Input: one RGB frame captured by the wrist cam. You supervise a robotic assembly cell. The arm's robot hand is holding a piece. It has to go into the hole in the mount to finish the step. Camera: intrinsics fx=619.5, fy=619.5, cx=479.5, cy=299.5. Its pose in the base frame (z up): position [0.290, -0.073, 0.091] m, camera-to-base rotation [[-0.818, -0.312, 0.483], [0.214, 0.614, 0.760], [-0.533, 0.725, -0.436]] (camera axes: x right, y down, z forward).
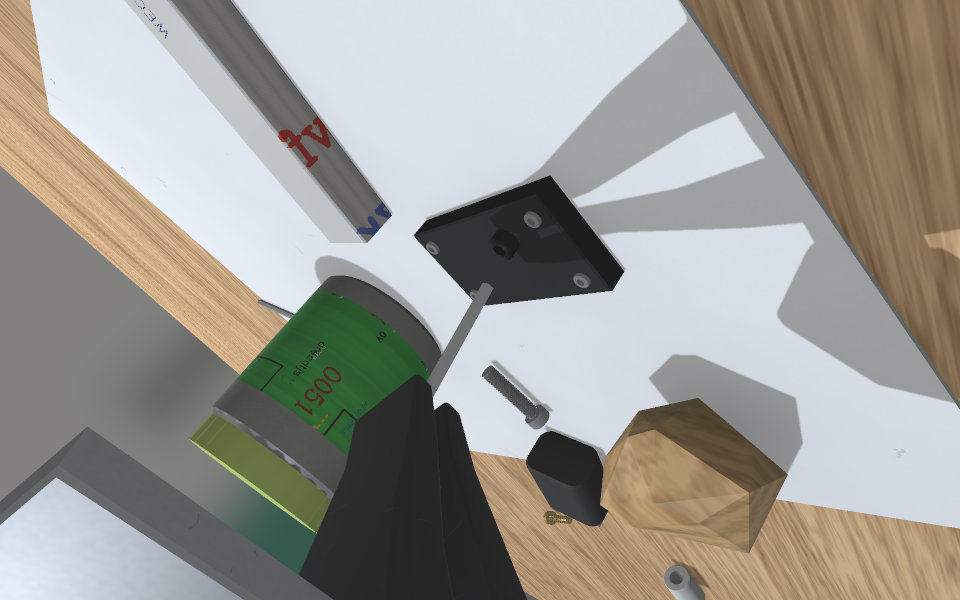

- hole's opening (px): (499, 251)
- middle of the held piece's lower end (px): (487, 286)
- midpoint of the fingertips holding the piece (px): (407, 419)
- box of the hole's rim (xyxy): [492, 245, 505, 256]
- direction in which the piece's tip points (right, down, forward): [0.44, -0.79, 0.42]
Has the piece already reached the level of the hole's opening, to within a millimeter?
no
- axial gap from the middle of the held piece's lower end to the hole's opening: 9.7 mm
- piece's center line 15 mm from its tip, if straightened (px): (454, 331)
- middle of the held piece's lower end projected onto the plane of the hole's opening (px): (507, 259)
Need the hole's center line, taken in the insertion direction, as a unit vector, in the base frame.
[0.00, 0.00, -1.00]
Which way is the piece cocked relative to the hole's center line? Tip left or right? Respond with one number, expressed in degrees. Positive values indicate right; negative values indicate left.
-6
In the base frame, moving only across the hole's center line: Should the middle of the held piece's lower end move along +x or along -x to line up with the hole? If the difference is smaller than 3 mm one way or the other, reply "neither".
neither
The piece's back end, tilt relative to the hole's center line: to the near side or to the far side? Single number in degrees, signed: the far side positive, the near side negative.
0
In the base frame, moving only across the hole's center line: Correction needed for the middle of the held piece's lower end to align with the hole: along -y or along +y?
-y
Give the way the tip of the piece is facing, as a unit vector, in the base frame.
[0.09, -0.07, -0.99]
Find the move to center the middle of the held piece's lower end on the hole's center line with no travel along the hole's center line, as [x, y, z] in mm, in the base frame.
[2.2, -2.1, 0.0]
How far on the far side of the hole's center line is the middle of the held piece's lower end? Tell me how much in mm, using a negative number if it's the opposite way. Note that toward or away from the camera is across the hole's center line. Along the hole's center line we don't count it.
0.5
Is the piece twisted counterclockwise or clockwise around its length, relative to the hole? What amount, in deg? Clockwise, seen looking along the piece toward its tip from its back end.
Unclear from this view: probably between 17° clockwise and 17° counterclockwise. I'd look again from closer, or from another side.
